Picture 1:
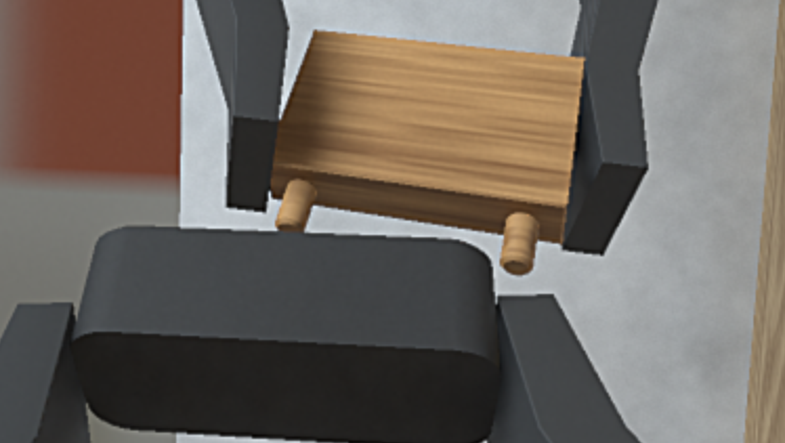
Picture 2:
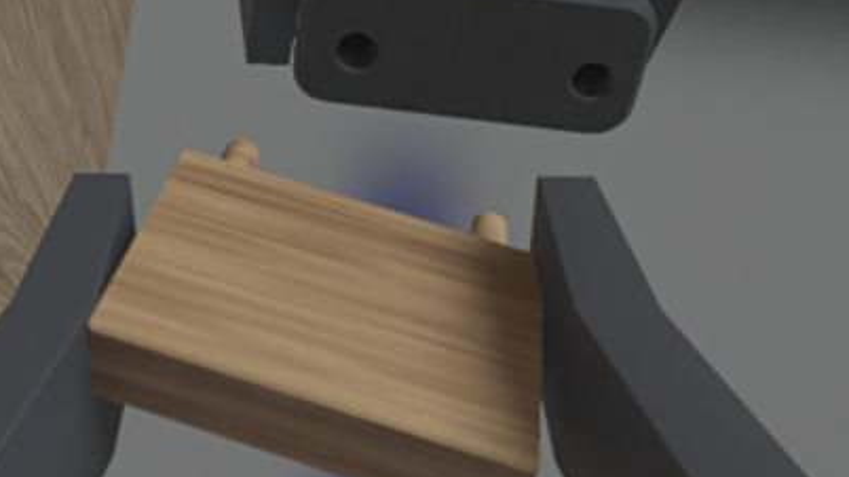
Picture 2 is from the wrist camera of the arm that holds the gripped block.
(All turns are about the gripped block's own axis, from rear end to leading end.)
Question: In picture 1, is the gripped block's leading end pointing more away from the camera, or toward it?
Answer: toward

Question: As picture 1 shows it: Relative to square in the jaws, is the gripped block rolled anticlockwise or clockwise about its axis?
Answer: anticlockwise
